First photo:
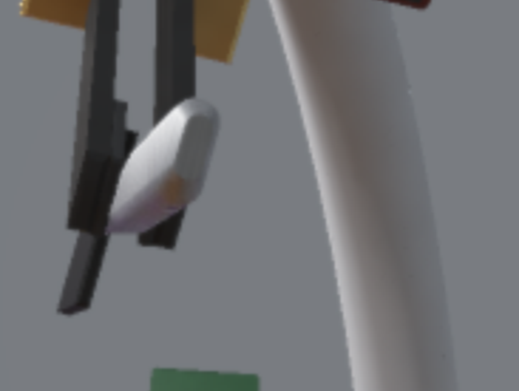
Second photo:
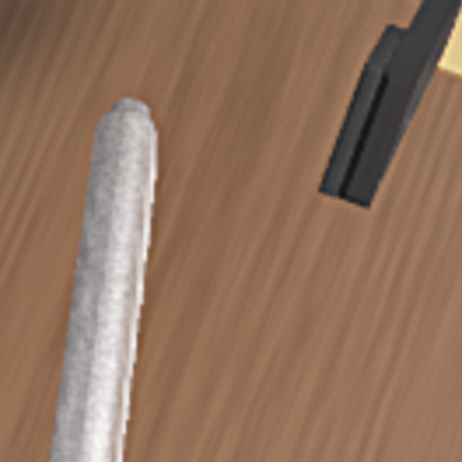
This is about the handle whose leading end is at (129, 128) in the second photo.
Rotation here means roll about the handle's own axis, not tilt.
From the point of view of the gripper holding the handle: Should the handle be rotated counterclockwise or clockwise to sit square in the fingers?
Clockwise
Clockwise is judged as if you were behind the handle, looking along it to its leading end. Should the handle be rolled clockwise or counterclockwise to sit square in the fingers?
Clockwise
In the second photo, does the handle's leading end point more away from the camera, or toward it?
Away
